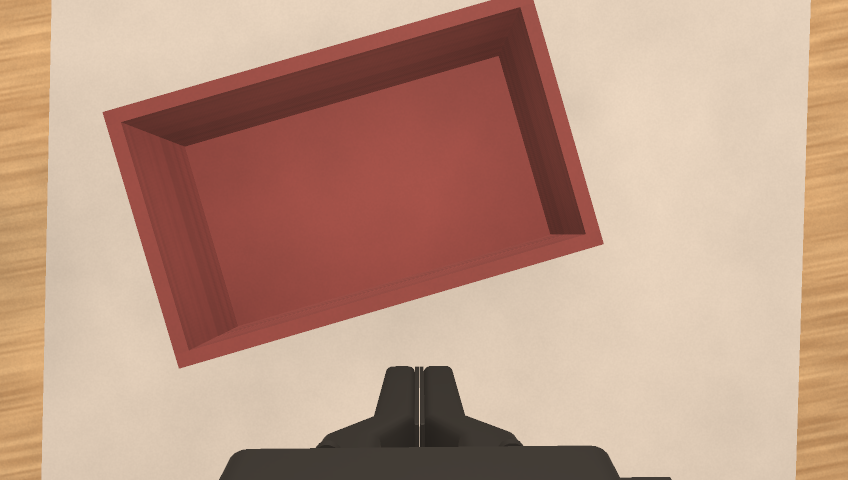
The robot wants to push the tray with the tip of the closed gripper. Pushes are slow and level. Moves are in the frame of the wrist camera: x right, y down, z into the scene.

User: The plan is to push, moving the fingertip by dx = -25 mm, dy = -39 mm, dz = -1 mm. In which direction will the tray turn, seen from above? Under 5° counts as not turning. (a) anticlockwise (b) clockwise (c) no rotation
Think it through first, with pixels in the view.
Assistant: The push goes from [419, 386] to [332, 250].
In the view, it goes mostly up.
The center of mass is at [364, 187]. Projected to the push's height, it's at [358, 181].
The push's line passes left of the center of mass.
Pushing up, left of the center of mass, turns it clockwise.
Answer: b
